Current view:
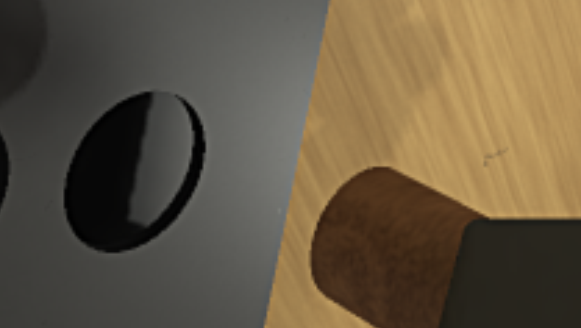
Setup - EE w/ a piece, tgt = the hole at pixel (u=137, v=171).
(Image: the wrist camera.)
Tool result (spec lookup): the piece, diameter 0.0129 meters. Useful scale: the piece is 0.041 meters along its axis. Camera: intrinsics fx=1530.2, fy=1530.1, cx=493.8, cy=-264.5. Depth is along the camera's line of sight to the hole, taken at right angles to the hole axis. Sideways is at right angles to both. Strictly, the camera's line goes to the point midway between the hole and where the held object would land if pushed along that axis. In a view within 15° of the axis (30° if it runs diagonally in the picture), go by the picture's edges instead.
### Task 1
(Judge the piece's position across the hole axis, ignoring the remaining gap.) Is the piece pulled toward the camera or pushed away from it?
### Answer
pushed

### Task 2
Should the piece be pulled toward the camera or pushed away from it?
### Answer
pulled

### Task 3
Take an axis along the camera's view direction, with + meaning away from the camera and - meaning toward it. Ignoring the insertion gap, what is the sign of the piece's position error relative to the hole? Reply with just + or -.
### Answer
+

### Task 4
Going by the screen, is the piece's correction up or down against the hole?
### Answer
The correction is down on the screen.
